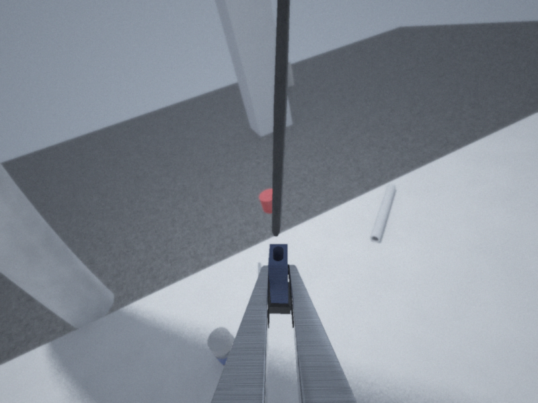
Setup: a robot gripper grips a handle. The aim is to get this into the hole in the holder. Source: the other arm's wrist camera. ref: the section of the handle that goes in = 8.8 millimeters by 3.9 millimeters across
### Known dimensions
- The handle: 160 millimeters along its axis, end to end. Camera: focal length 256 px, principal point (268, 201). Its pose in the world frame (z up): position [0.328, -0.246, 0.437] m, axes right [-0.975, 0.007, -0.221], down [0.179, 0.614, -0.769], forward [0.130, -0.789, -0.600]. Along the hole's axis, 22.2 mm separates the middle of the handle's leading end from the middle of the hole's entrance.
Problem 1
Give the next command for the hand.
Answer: Swing the handle's tail end 3° to the left and 2° further from the camera, pivoting on its leading end. Turn it 6° anticlockwise, as seen from its tail end. Move the handle 7 mm further from the camera. Then push it straight in.

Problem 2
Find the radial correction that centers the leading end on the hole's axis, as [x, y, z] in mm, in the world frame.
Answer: [-0.4, -6.9, -0.2]

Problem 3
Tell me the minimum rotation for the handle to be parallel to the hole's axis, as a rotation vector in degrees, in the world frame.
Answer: [2, 3, 0]

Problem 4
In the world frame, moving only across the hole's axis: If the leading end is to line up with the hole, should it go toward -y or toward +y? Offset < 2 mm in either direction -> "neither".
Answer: -y
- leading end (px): (276, 232)
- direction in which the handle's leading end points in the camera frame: [0.00, 0.78, 0.63]
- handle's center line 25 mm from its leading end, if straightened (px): (274, 189)
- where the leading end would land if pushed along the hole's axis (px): (277, 263)
